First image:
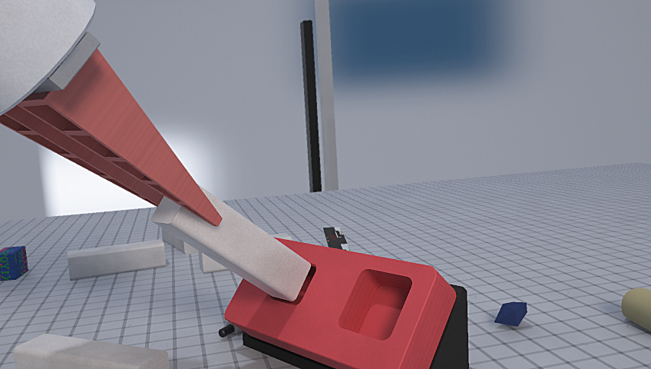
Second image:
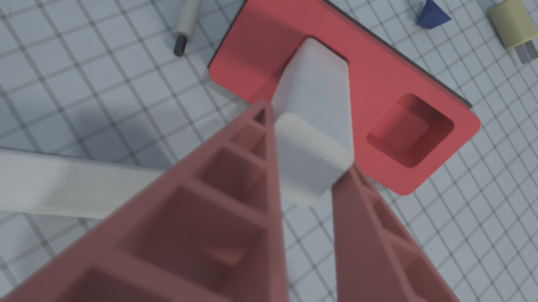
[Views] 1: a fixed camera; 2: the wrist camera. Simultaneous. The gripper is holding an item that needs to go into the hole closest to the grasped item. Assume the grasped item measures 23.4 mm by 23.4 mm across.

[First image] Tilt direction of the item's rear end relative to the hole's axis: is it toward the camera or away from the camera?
away

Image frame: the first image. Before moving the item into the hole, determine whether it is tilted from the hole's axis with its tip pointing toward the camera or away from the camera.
toward
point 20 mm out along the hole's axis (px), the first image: [271, 264]

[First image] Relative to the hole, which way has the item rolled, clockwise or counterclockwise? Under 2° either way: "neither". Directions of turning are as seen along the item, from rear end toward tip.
neither
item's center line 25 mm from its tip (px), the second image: [311, 88]
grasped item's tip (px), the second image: [314, 70]
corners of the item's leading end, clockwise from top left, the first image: [286, 258], [312, 263], [294, 302], [269, 295]
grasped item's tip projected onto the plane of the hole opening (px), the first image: [293, 281]
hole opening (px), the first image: [292, 281]
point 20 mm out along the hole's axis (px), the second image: [315, 83]

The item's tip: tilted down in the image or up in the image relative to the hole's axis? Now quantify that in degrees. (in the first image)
4° up
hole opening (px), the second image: [314, 68]
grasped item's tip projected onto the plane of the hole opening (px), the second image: [314, 69]
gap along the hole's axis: 2.6 mm
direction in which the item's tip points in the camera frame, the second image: [0.16, -0.48, 0.86]
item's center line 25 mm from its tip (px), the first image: [259, 259]
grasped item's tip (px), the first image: [290, 279]
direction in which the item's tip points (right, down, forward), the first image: [0.64, 0.53, 0.55]
